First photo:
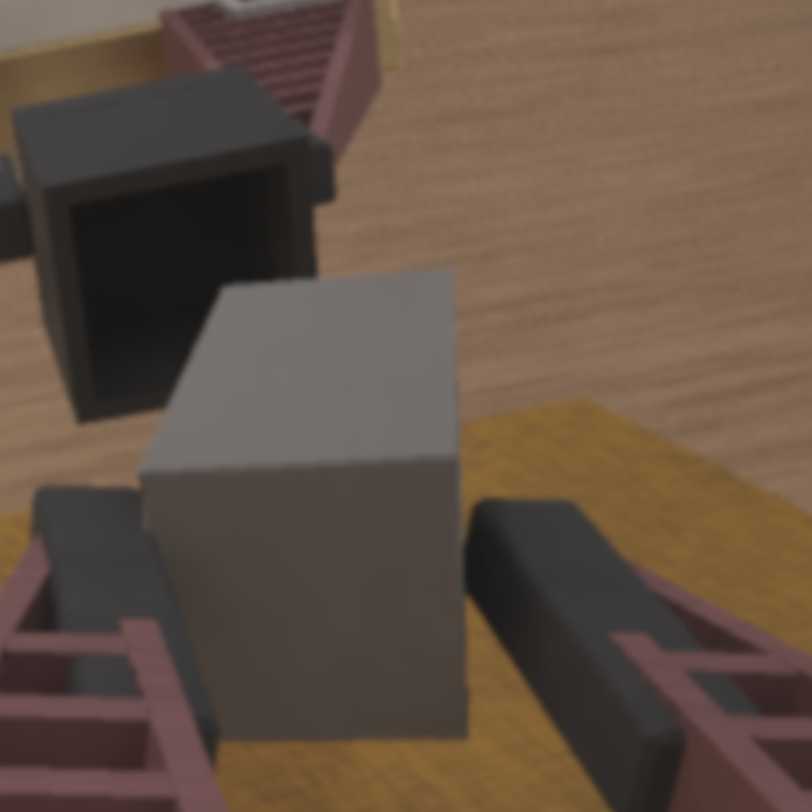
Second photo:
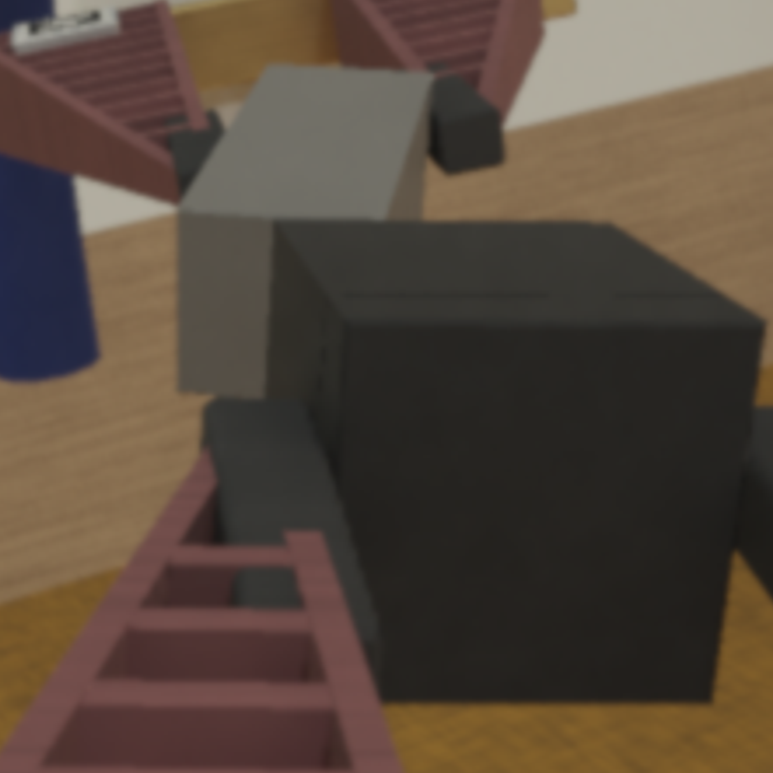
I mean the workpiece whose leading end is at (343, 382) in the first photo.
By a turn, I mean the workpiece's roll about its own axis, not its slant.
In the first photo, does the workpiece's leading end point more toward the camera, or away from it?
Away
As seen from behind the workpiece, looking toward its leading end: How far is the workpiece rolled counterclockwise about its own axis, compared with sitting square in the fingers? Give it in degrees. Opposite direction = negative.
10.9
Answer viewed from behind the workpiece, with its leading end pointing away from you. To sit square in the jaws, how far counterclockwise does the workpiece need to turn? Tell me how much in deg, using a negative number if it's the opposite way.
-10.9
